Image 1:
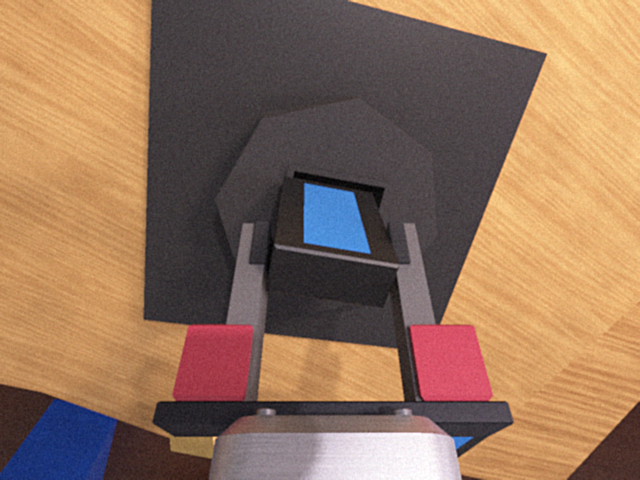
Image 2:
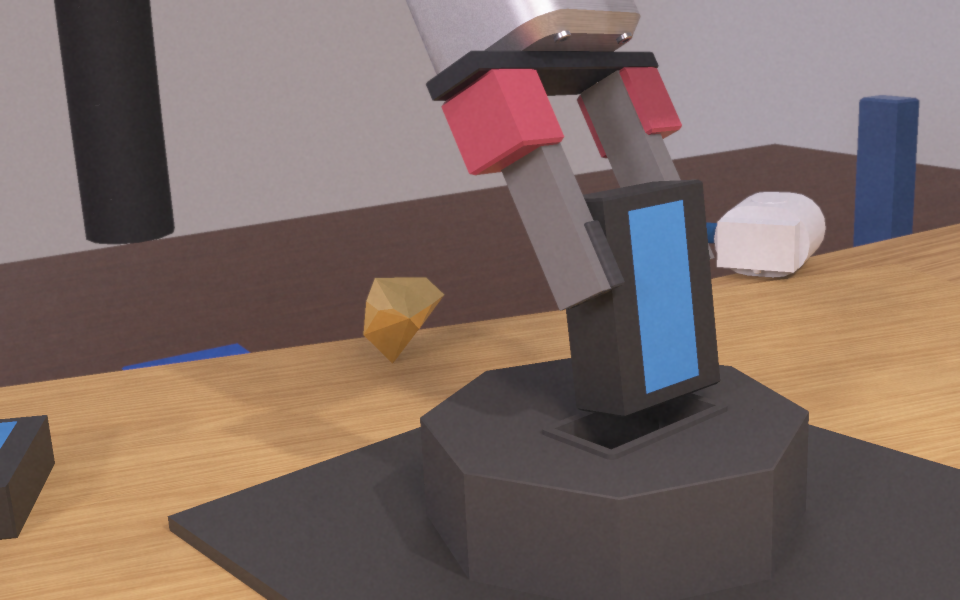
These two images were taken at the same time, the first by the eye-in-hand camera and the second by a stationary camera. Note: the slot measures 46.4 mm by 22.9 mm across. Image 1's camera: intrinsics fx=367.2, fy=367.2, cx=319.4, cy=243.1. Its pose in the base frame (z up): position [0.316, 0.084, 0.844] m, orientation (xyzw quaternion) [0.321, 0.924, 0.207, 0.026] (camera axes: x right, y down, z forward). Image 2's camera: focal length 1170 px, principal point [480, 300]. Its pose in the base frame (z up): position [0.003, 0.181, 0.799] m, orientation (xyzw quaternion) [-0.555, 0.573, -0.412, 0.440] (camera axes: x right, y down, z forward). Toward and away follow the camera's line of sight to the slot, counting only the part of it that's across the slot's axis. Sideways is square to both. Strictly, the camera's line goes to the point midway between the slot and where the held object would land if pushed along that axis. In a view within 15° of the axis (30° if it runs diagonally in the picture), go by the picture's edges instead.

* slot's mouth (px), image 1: [335, 201]
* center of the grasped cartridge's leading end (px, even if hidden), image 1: [324, 202]
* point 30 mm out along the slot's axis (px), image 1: [344, 222]
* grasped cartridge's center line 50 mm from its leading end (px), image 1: [329, 258]
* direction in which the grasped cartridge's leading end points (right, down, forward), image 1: [-0.03, -0.52, 0.86]
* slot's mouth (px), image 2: [636, 416]
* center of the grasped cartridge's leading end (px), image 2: [649, 397]
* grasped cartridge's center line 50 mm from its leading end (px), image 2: [633, 233]
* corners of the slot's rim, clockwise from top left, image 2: [554, 428], [658, 387], [715, 405], [611, 449]
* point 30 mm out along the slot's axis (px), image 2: [635, 320]
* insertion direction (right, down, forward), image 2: [0.05, 0.96, 0.27]
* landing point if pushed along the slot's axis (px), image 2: [650, 410]
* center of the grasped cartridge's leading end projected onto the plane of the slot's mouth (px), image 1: [323, 199]

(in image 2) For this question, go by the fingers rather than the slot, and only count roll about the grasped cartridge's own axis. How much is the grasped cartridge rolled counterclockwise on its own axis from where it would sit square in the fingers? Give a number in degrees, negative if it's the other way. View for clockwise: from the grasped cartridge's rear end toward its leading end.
-12

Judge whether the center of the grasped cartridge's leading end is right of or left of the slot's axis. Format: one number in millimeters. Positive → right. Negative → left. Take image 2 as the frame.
4.1

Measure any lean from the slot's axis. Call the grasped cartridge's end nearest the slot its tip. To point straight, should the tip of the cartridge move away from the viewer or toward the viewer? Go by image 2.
away

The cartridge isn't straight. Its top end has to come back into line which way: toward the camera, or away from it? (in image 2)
toward

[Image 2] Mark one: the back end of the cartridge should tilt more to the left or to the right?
right

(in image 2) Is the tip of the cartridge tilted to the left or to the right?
The tip is tilted to the right.

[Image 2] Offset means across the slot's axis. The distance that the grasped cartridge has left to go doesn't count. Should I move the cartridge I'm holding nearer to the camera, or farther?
I should move it nearer.

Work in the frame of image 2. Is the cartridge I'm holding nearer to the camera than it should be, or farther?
It's farther than it should be.

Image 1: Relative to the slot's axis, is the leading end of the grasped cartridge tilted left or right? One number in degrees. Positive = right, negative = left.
5

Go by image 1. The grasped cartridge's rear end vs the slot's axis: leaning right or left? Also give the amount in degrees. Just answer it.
left, 5°

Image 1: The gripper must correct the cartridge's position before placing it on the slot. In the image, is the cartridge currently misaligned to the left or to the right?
To the left

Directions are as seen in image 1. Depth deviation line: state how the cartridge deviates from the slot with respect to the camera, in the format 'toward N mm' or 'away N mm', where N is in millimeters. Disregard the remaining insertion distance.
toward 3.2 mm

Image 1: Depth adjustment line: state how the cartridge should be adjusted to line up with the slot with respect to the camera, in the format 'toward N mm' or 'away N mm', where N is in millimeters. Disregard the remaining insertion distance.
away 3.2 mm
